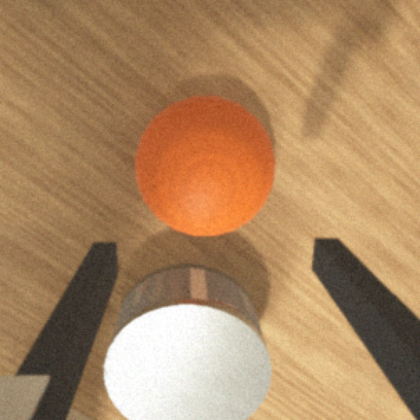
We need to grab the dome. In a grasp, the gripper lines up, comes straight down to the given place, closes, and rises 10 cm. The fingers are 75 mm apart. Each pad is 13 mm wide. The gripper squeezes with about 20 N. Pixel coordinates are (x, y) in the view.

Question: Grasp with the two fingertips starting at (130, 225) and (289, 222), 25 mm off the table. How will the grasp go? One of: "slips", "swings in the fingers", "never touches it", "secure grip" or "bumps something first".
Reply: slips
